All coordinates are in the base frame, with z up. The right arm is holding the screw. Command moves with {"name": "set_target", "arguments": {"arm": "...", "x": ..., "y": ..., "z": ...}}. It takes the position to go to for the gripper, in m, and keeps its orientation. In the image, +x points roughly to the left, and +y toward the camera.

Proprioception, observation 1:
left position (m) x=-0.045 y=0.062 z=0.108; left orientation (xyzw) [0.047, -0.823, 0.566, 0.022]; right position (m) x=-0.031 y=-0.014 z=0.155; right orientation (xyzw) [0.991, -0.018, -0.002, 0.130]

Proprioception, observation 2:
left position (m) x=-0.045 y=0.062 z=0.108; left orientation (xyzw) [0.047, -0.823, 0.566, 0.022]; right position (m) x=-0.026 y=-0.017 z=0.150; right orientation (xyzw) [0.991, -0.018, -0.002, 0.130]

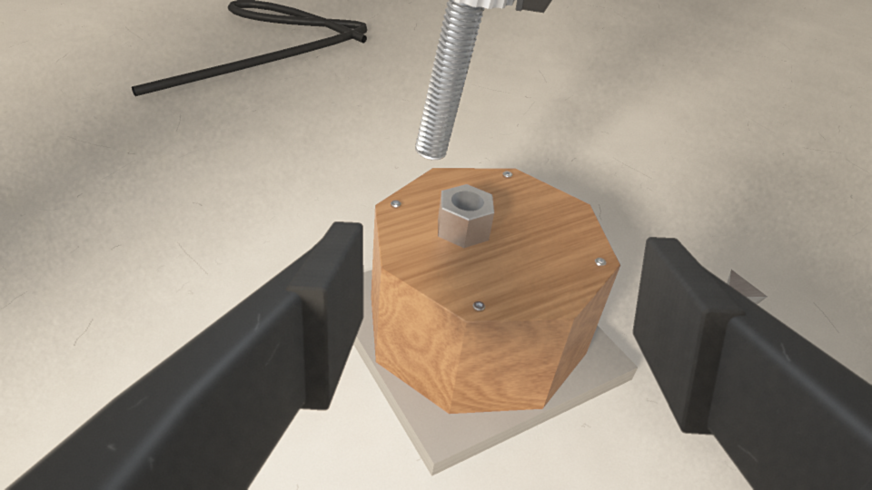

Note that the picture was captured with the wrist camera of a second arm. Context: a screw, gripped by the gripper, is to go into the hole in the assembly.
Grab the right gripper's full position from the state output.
x=-0.026 y=-0.017 z=0.150
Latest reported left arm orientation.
[0.047, -0.823, 0.566, 0.022]
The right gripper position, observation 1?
x=-0.031 y=-0.014 z=0.155
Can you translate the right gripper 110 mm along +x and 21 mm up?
{"name": "set_target", "arguments": {"arm": "right", "x": 0.084, "y": -0.017, "z": 0.171}}
